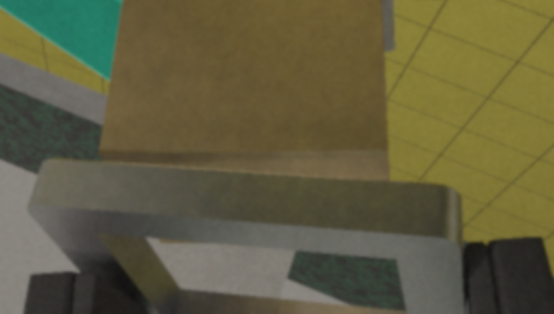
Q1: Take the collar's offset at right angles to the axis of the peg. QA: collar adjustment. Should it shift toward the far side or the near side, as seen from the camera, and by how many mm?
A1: Near side, 1 mm
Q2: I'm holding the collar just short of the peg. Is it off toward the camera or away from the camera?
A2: It's off away from the camera.
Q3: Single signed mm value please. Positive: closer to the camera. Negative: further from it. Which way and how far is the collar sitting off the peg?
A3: -1
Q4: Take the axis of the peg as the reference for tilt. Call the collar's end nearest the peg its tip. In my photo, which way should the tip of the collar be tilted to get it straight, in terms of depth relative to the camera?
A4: Toward the camera
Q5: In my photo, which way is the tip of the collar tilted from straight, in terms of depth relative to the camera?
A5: Away from the camera
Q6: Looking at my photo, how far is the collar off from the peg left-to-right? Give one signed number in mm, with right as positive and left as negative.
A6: +2 mm
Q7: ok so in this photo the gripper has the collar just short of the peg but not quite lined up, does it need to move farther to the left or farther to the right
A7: farther to the left
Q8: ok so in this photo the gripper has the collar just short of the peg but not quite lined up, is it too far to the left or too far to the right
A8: too far to the right
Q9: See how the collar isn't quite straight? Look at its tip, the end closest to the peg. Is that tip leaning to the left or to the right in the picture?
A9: Right
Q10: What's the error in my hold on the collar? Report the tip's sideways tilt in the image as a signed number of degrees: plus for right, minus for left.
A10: 7°
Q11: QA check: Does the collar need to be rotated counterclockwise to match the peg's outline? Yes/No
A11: No
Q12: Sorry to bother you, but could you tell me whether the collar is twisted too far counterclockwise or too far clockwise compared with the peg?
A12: Counterclockwise
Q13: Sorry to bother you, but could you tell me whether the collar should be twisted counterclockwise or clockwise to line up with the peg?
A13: Clockwise
